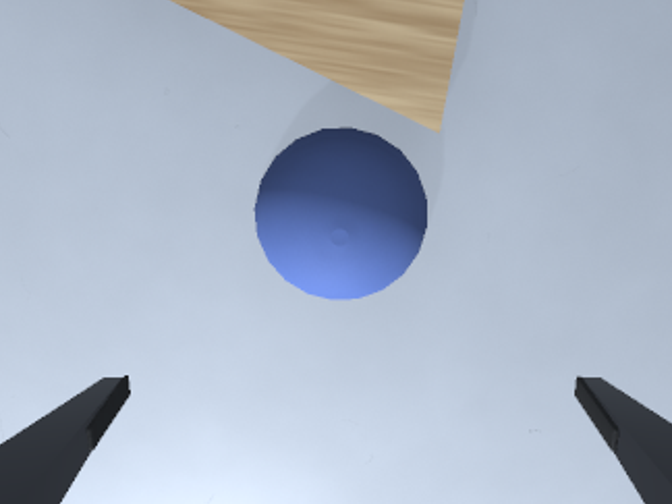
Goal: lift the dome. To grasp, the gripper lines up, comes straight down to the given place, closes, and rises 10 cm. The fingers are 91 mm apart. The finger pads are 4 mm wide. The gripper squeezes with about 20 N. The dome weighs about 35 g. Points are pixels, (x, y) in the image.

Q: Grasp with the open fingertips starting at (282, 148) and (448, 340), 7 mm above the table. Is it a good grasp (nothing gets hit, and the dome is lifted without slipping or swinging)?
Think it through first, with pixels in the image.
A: Way in: clear.
The fingers overlap it by 23 mm from their tips.
Width at the pads: 58 mm
Once gripped, the pads press on it about 15° from head-on.
Weight: about 35 g
Center of mass: (340, 222), 1 mm horizontally from the middle of where it's gripped
The pads can hold that.
Answer: Yes
